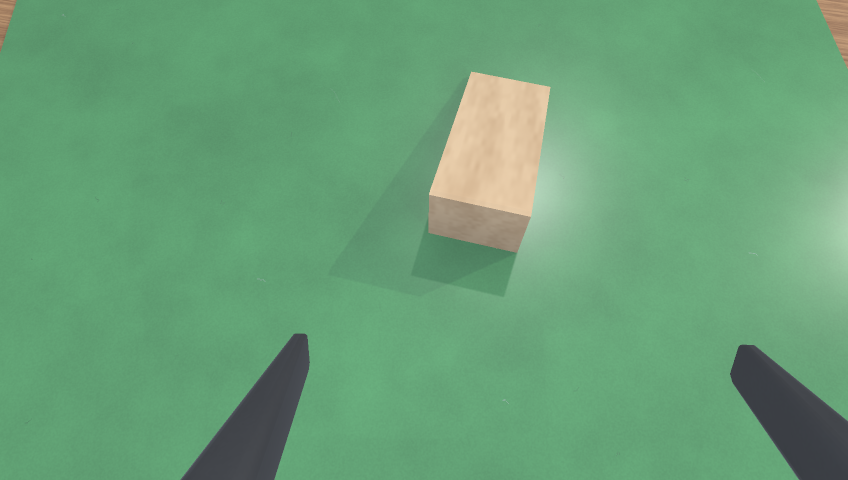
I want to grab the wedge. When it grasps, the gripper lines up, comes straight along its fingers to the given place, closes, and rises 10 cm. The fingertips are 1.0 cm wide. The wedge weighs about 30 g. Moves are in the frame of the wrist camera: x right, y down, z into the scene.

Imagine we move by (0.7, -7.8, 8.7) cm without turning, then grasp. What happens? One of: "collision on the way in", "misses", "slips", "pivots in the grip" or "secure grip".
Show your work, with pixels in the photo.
Open fingertips: (376, 91) and (624, 96)
Their height above the table: 3.4 cm
Way in: clear.
Between the pads: nothing. They close 1.2 cm to the side of it.
Answer: misses

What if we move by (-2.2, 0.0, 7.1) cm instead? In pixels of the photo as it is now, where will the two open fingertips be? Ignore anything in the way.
(285, 309) and (553, 316)

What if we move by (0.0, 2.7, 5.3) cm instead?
(343, 402) and (640, 410)

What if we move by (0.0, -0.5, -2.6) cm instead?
(277, 350) and (819, 364)

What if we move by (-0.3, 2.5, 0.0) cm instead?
(292, 463) and (718, 475)

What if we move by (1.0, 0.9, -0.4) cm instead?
(350, 397) and (792, 409)

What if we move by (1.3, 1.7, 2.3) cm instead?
(378, 396) and (736, 406)
